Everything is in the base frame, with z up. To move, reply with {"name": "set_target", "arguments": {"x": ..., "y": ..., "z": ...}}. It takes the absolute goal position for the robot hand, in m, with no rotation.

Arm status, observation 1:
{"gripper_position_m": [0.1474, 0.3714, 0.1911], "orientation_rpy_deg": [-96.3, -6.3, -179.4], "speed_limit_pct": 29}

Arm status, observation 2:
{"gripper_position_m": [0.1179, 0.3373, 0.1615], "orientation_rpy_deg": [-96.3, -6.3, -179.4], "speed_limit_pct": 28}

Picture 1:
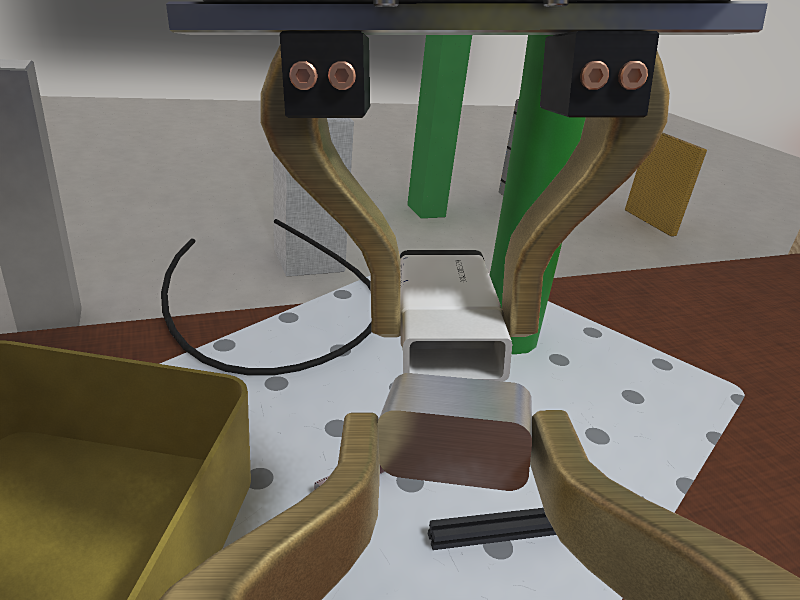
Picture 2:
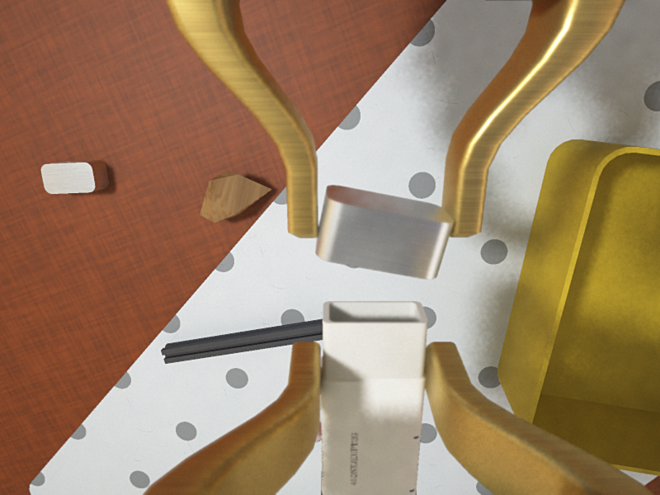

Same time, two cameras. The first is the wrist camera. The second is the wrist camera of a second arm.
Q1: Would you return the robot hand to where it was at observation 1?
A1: {"name": "set_target", "arguments": {"x": 0.1474, "y": 0.3714, "z": 0.1911}}
